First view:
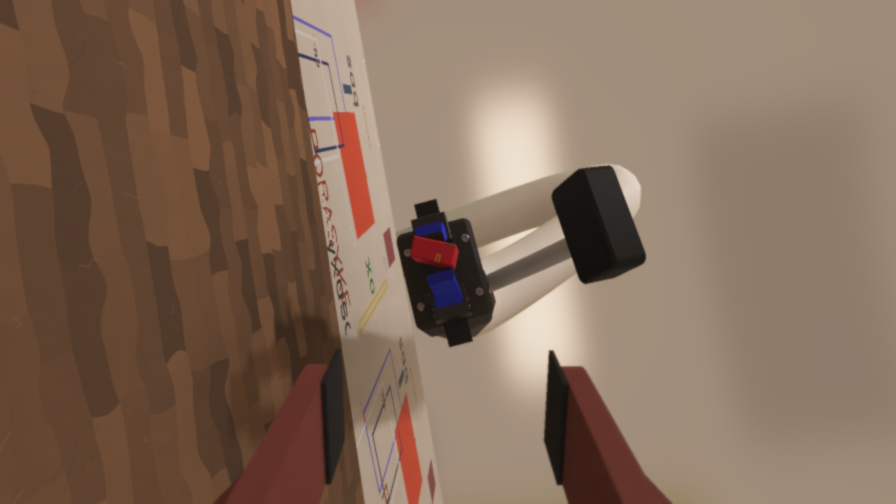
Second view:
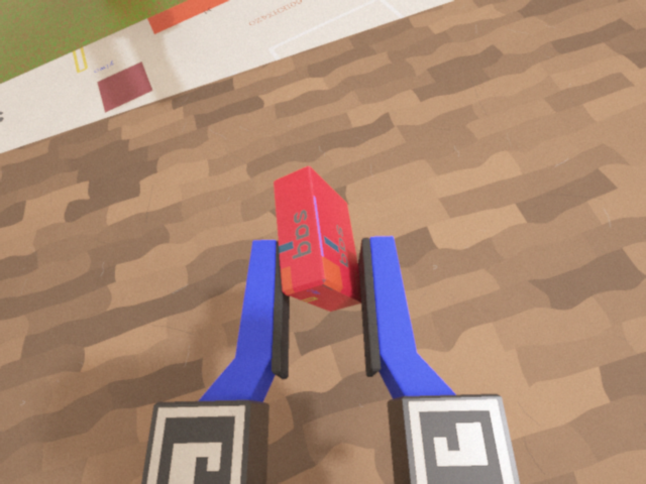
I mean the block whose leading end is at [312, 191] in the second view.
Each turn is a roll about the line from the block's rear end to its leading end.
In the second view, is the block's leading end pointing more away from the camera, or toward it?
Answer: Away
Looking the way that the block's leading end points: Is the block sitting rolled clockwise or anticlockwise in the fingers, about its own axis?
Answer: Anticlockwise
